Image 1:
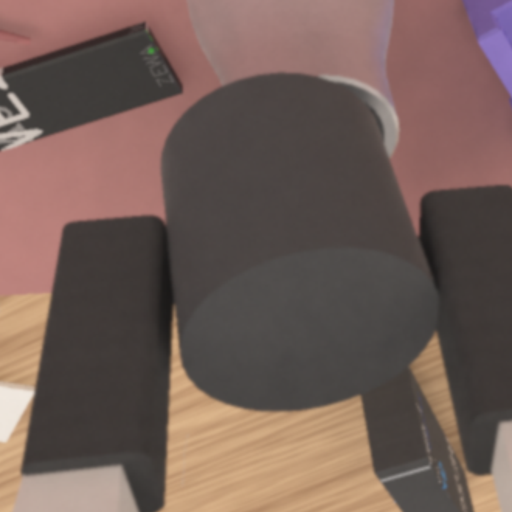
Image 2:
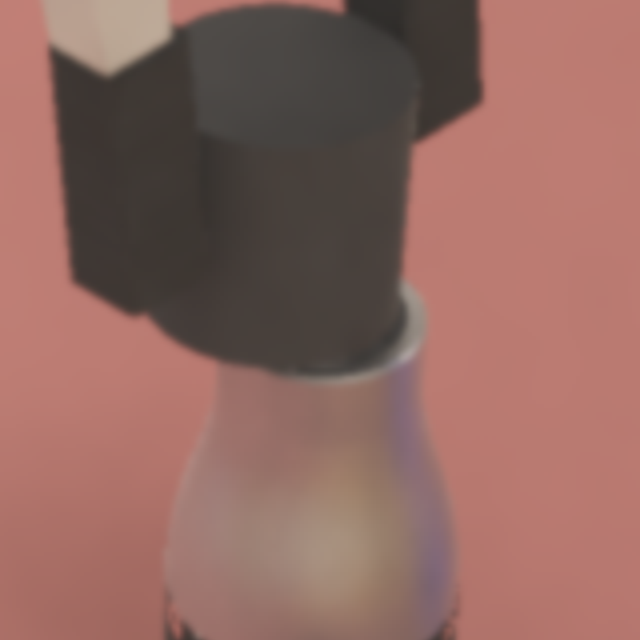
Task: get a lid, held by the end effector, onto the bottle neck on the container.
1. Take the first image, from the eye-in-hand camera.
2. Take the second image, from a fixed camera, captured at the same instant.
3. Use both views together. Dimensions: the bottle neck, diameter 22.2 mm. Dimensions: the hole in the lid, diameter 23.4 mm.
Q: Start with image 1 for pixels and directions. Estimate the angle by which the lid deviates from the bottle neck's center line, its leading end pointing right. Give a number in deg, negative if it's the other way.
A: -4

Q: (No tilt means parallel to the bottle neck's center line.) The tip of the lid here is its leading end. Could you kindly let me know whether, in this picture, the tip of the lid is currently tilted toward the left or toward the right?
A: The tip is tilted toward the left.

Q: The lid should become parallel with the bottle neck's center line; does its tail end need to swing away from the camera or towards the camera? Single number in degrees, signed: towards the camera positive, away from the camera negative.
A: -2

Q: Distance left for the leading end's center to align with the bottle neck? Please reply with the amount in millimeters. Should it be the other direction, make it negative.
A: -5.8

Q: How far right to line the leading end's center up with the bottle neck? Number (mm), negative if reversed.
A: 5.8

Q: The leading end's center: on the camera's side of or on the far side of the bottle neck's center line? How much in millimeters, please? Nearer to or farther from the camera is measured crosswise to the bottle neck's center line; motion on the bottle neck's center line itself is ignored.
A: Camera's side, 2.6 mm

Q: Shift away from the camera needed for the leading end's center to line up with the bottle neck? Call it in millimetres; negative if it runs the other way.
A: 2.6

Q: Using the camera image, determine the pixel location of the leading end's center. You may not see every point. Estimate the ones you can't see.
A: (273, 160)

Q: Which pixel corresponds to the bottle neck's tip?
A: (316, 143)

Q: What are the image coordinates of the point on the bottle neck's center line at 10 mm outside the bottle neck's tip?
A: (326, 198)

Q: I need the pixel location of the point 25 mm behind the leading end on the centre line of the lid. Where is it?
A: (309, 316)

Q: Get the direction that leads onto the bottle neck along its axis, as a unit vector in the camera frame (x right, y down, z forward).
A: [-0.17, -0.73, 0.66]

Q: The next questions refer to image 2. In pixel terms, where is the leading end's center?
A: (268, 294)

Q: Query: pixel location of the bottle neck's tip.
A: (322, 313)

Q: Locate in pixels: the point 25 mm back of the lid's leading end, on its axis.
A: (281, 97)

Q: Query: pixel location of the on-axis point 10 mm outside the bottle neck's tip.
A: (325, 240)

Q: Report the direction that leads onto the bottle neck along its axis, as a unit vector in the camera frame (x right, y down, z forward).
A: [0.08, 0.76, 0.65]

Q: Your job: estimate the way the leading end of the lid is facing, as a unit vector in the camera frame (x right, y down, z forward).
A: [0.05, 0.80, 0.60]

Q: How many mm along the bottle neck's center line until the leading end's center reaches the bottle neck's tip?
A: 4.5 mm

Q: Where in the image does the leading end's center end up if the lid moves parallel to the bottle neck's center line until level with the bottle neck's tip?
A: (267, 327)

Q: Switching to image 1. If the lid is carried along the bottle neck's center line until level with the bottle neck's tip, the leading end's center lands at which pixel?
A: (270, 135)

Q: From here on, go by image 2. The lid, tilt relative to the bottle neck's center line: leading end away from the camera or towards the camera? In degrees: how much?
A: Towards, 4 deg

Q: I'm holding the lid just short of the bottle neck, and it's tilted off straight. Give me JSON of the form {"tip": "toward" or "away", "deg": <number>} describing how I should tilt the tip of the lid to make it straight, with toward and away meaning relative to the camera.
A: {"tip": "away", "deg": 4}

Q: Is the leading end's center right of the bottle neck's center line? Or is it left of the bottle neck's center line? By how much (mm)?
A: Left, 5.8 mm

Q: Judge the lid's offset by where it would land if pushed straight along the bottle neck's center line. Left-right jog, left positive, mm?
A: -5.8 mm
